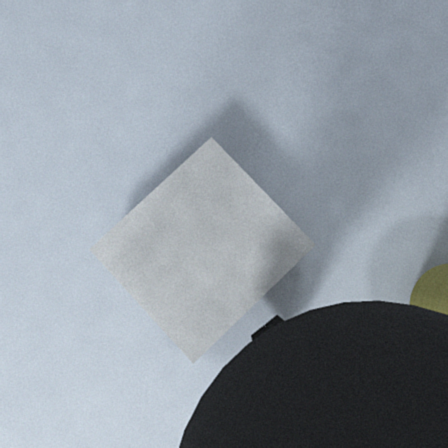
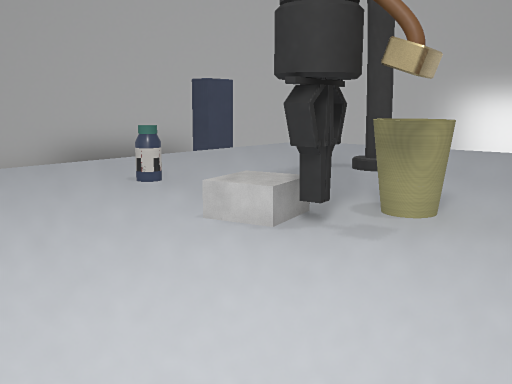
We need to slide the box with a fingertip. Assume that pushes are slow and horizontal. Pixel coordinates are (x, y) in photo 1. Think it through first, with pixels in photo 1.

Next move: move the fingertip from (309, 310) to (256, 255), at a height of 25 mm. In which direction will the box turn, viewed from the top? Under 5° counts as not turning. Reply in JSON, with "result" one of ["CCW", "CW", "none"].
Center of mass: (204, 247)
Looking along the push, its line passes 18 mm right of the center of mass.
Pushing on the right turns it counterclockwise.
Answer: {"result": "CCW"}
